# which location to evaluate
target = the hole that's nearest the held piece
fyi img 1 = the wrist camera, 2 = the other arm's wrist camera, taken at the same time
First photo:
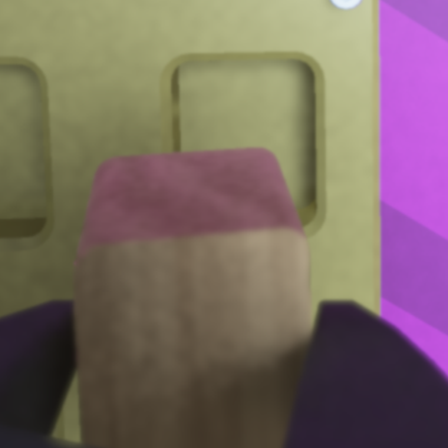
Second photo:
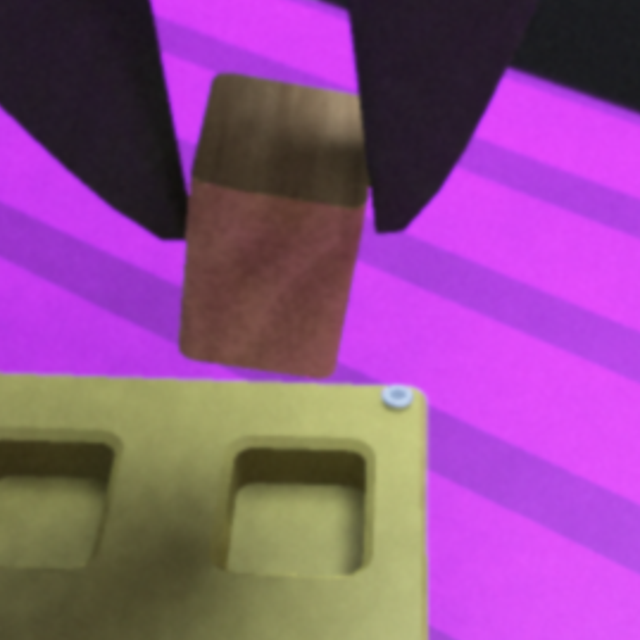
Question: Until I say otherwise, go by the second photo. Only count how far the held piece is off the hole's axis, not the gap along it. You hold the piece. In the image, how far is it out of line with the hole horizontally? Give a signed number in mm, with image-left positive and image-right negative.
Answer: +3.5 mm
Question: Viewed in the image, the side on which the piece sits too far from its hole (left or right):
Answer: Left
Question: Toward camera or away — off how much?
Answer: 1.0 mm toward the camera.
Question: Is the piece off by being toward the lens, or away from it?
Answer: Toward the lens, 1.0 mm.
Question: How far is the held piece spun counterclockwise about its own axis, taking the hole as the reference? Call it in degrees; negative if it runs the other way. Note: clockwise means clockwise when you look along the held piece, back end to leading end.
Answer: 0
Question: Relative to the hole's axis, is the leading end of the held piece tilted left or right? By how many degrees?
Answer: Left, 8°
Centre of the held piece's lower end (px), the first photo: (191, 259)
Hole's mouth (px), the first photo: (244, 148)
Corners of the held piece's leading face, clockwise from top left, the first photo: (93, 157), (278, 145), (282, 355), (102, 376)
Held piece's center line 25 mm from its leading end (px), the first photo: (197, 357)
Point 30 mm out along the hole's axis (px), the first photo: (227, 213)
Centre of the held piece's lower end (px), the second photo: (264, 308)
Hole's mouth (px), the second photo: (295, 502)
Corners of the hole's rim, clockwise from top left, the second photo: (234, 440), (367, 444), (362, 570), (216, 566)
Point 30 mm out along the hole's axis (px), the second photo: (290, 368)
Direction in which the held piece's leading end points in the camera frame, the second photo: [-0.19, 0.68, 0.71]
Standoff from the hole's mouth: 0.0424 m
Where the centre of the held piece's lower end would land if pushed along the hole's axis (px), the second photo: (275, 507)
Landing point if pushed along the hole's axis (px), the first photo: (223, 157)
